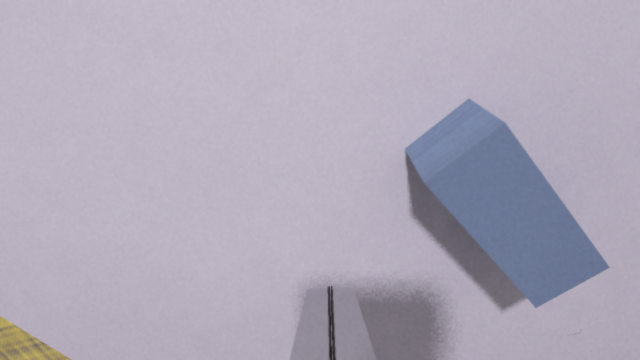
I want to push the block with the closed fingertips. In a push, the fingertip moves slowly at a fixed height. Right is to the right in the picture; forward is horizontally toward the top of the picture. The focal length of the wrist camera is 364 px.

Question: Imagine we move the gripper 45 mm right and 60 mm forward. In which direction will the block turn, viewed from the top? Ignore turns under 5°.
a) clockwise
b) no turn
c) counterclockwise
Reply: a
